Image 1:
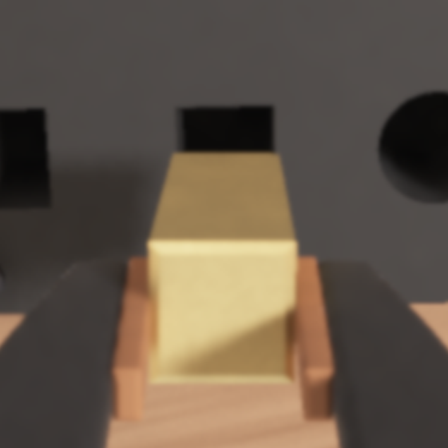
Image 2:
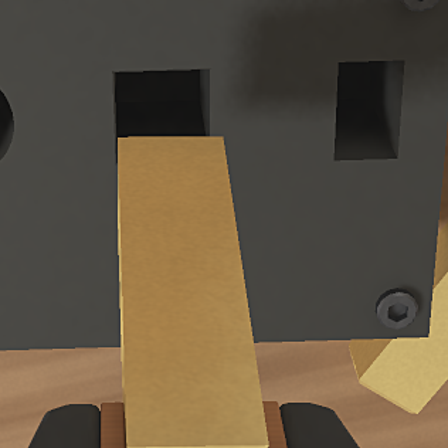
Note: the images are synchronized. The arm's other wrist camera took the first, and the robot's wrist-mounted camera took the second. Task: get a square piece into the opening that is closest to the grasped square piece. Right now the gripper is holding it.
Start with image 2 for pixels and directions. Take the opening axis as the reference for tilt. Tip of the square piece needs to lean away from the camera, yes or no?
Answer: Yes
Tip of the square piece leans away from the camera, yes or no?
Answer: No
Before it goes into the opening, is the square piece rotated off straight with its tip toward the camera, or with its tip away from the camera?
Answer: It's rotated with its tip toward the camera.
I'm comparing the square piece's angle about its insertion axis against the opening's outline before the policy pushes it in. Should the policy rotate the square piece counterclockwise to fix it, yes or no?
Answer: Yes.
